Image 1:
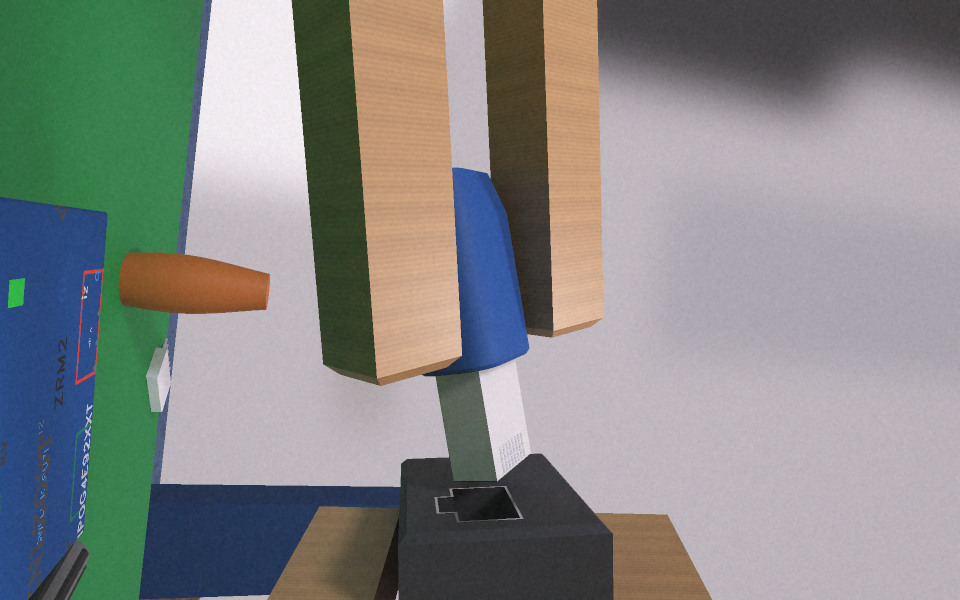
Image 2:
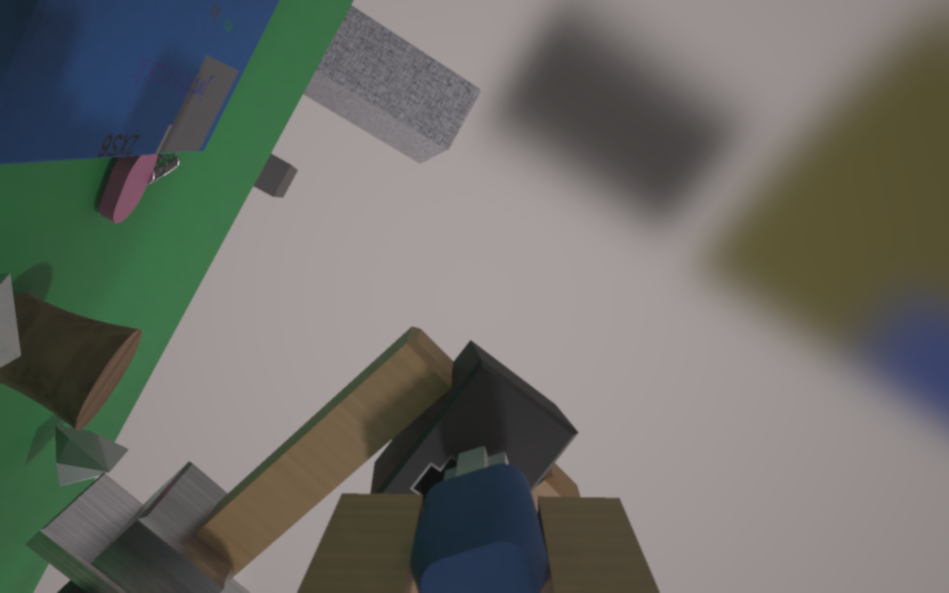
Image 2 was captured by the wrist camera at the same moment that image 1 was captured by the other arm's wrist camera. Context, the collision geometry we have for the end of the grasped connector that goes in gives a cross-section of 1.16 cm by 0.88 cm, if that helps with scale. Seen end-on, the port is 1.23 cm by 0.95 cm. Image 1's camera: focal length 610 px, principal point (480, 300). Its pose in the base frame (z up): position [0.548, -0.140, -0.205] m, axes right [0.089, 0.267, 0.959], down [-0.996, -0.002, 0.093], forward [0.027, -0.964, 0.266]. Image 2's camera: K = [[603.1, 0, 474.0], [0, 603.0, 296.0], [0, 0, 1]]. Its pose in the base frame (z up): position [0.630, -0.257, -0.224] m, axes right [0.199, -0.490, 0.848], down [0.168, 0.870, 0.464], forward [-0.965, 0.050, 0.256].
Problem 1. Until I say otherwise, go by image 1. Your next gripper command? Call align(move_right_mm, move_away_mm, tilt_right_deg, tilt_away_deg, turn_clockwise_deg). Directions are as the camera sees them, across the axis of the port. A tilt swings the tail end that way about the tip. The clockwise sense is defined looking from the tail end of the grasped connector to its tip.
align(-1.5, -7.3, 9, 1, -34)
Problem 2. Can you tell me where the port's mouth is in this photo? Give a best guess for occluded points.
(483, 503)
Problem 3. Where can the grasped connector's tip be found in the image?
(494, 467)
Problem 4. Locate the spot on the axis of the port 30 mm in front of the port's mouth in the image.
(481, 270)
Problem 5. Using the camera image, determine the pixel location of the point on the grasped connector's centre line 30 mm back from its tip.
(458, 258)
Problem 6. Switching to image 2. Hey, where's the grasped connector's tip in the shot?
(480, 477)
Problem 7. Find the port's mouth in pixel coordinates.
(446, 493)
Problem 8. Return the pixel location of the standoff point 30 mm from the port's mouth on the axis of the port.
(459, 586)
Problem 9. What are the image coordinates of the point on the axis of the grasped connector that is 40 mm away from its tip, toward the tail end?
(479, 583)
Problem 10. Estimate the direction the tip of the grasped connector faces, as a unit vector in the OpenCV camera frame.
[0.01, -0.02, 1.00]
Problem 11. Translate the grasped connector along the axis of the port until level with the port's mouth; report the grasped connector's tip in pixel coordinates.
(478, 471)
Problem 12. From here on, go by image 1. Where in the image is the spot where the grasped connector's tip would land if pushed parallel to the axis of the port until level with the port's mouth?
(494, 485)
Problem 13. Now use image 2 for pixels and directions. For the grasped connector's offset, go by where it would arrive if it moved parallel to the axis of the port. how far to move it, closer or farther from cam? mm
farther, 2.7 mm
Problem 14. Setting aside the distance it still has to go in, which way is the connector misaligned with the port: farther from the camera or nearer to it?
Nearer
